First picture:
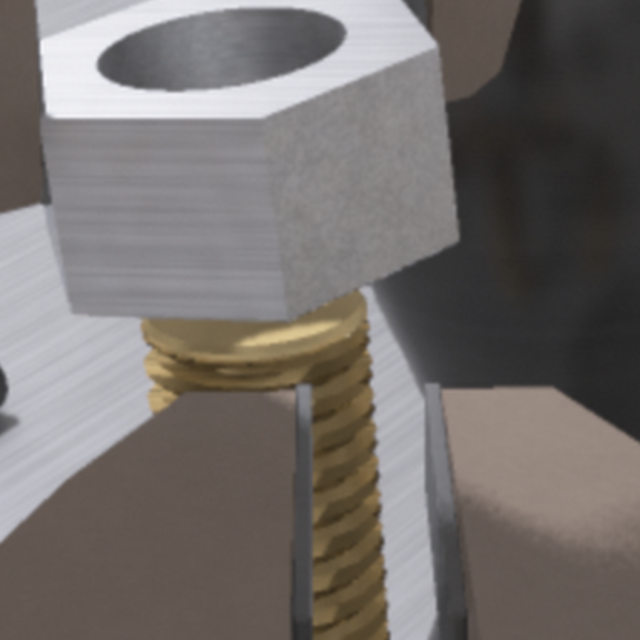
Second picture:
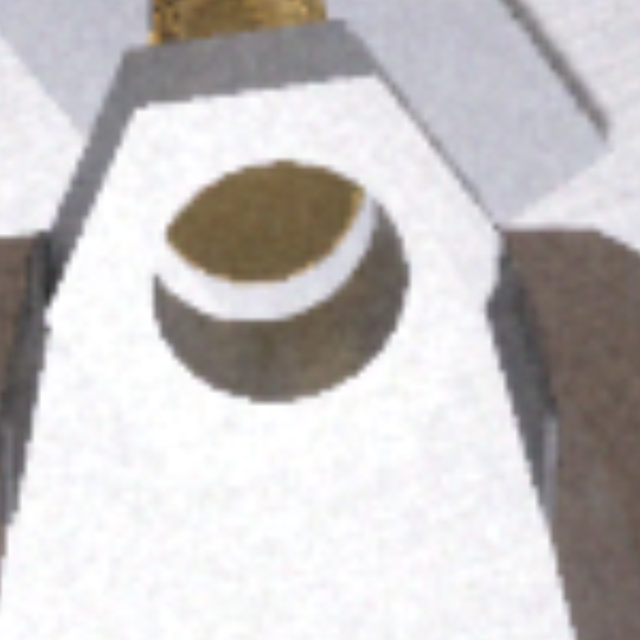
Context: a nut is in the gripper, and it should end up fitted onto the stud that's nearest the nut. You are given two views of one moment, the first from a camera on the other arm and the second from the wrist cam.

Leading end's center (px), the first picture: x=248, y=240
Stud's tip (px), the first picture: x=253, y=305
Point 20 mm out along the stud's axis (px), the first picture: x=230, y=17
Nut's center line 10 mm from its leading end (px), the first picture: x=228, y=99
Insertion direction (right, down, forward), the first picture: [0.07, 0.93, 0.36]
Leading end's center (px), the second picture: x=257, y=210
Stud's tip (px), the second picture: x=254, y=187
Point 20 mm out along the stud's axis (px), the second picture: x=266, y=297
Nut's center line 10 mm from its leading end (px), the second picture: x=273, y=263
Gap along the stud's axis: 0.47 cm
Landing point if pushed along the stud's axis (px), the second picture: x=254, y=187
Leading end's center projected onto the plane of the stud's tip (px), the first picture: x=253, y=305
